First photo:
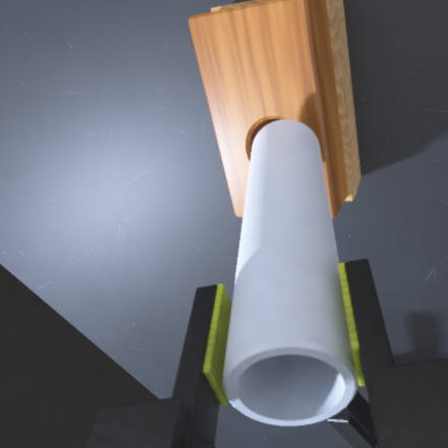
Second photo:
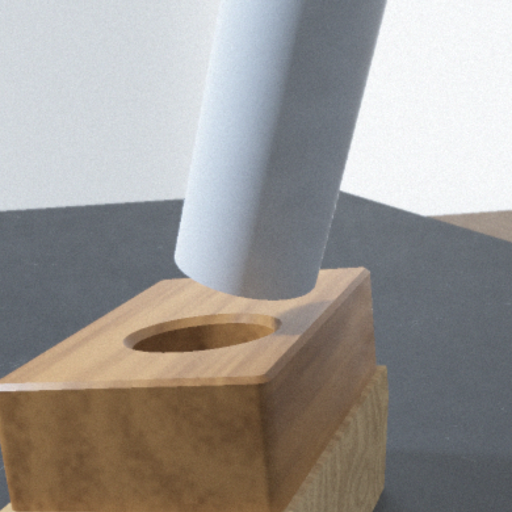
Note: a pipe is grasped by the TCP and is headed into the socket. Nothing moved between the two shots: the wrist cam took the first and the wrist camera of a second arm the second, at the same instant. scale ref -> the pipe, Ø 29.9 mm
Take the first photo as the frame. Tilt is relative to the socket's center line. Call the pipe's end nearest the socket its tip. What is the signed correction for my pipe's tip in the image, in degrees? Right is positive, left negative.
21°
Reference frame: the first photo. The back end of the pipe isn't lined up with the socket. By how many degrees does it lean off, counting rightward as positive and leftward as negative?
+21°
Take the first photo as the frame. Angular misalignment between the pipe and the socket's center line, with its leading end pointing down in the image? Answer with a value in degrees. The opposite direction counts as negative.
-4
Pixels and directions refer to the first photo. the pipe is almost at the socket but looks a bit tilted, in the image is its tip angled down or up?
its tip is angled up.
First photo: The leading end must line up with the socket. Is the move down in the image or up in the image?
Down
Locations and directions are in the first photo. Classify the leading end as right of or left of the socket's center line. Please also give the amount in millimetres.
Right, 9.0 mm
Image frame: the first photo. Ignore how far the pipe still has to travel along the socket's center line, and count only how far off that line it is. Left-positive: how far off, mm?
-9.0 mm
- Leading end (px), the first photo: (285, 151)
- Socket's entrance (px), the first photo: (277, 150)
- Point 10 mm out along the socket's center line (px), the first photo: (269, 158)
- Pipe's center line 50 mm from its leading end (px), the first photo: (287, 215)
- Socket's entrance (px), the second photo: (202, 331)
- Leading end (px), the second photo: (245, 267)
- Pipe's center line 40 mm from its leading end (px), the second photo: (287, 73)
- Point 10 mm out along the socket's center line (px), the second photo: (196, 285)
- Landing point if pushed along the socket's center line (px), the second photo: (251, 325)
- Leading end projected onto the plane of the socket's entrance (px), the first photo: (295, 142)
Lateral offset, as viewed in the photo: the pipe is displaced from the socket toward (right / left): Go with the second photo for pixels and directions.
Right
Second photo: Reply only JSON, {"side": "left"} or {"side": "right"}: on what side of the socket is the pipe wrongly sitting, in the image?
{"side": "right"}
